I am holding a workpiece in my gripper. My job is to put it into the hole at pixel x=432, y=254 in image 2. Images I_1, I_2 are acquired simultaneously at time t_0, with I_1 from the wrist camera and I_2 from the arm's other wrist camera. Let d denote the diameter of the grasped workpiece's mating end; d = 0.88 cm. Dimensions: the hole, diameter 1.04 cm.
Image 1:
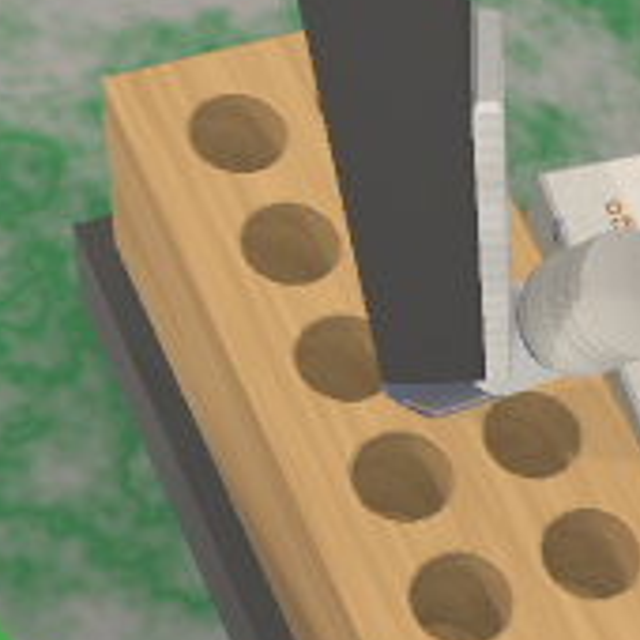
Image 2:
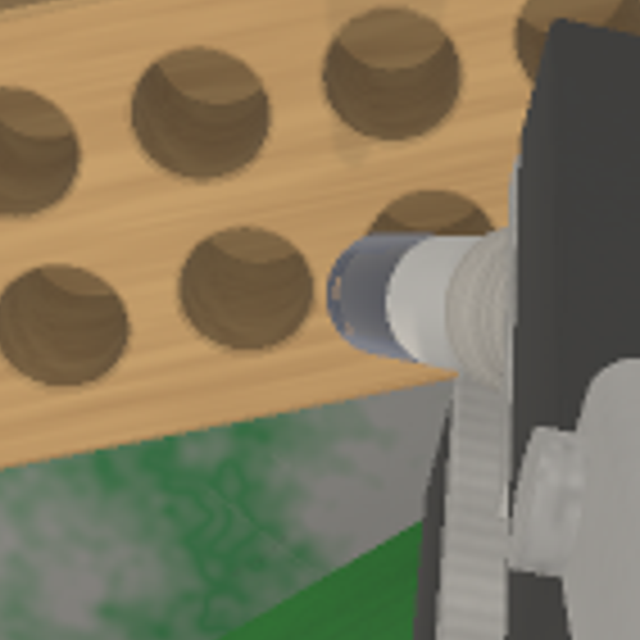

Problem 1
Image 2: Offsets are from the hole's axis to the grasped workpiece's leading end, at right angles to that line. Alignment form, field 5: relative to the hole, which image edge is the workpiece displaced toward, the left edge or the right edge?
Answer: Left edge
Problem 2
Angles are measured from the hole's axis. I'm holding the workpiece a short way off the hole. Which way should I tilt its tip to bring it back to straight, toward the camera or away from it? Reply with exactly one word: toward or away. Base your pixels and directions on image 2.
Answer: toward
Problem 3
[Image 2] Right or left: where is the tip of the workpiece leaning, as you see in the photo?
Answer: left
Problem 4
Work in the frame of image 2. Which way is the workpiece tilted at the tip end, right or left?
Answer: Left
